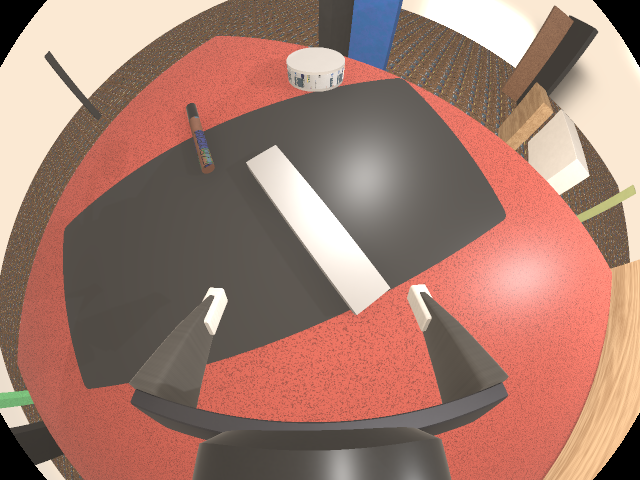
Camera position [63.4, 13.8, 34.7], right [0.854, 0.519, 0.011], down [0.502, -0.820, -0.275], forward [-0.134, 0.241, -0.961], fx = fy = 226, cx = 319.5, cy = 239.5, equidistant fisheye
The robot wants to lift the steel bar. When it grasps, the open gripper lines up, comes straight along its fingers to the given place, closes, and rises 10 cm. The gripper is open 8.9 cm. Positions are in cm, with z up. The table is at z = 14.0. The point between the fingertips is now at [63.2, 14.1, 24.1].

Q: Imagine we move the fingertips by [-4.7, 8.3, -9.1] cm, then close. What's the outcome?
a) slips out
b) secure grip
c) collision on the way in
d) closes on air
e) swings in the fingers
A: c
